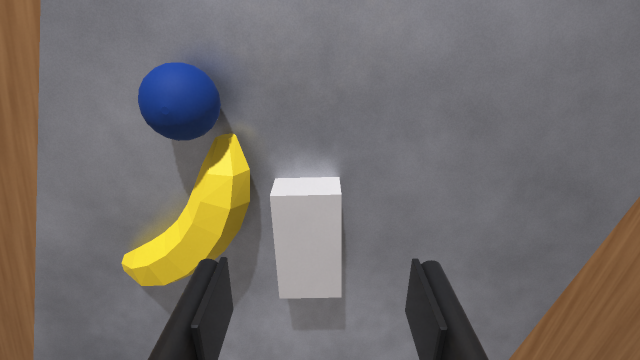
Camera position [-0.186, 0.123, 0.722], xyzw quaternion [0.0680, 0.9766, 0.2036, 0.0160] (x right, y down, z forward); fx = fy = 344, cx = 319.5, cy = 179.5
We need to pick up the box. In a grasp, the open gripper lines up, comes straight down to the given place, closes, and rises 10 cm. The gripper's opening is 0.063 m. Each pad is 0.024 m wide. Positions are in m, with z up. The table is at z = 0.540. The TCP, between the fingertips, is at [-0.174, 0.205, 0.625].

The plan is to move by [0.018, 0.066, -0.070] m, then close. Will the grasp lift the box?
Yes
